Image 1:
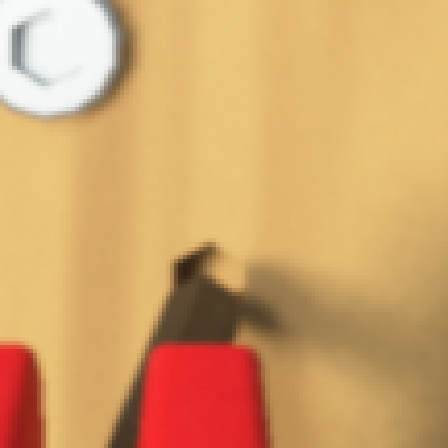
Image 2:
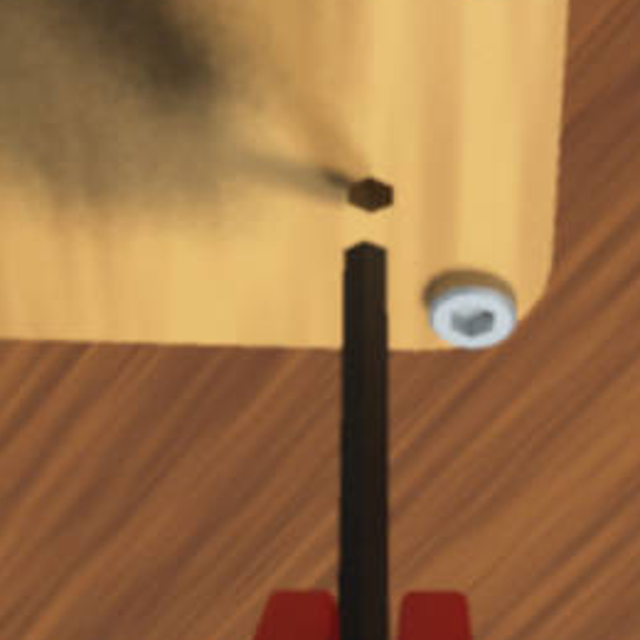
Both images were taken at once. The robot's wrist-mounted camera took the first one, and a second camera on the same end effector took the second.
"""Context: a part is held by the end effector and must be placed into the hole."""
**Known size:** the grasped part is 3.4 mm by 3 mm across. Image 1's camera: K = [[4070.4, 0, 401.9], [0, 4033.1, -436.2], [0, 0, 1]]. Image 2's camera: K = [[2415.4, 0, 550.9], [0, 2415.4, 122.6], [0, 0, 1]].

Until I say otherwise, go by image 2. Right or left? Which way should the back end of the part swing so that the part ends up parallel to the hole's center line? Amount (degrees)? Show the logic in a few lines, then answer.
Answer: Tip at (365, 256)
30 mm back along its center line: (363, 611)
If it were straight, that would be at (336, 626)
The difference has a component of 25.3 px right
At about 17.21 px/mm, that's 25.3 / 17.21 = 1.5 mm
Its back end leans asin(1.5 / 30) = 3° that way, so its tip points left
Answer: Left, 3°

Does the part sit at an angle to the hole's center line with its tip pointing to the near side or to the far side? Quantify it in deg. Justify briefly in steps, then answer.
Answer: If it were straight, the part would be seen about 46° from end-on
It's seen about 43° from end-on
Its back end leans 46 - 43 = 3° to the near side, so its tip points to the far side
Answer: Far side, 3°
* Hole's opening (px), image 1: (208, 283)
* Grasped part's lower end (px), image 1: (203, 311)
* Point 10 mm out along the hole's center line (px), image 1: (199, 332)
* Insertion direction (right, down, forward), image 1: [-0.01, -0.03, 1.00]
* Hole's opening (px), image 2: (370, 195)
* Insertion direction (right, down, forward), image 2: [0.00, -0.68, 0.73]
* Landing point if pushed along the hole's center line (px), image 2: (370, 195)
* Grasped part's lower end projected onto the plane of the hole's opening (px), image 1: (208, 283)

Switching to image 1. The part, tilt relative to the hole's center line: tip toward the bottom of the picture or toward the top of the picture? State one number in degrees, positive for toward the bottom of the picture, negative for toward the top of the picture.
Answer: -3

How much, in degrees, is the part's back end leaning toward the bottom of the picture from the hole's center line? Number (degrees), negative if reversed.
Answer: +3
